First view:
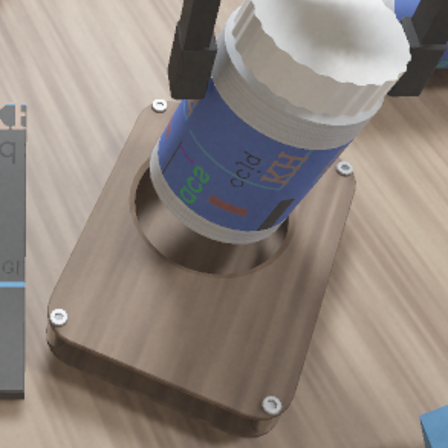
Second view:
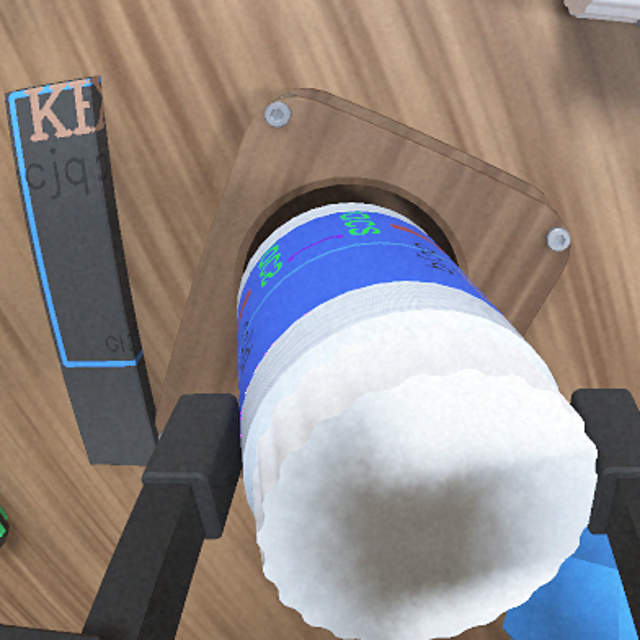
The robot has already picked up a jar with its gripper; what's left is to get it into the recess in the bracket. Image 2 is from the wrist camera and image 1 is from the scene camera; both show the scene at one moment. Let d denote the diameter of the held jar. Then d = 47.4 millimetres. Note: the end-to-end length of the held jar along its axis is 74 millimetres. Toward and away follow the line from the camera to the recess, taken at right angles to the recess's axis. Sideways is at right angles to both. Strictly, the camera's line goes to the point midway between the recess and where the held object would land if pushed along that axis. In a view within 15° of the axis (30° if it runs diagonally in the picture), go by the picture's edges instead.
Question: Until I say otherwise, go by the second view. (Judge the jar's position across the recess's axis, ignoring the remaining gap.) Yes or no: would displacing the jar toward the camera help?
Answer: No
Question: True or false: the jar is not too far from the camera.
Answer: True
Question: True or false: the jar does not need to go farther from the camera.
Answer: False
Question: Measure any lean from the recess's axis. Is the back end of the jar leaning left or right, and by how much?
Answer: Right, 12.8°
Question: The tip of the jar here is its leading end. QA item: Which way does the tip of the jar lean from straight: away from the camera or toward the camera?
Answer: The tip leans 5.5° away from the camera.
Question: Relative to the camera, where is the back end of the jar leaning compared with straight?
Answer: Toward the camera
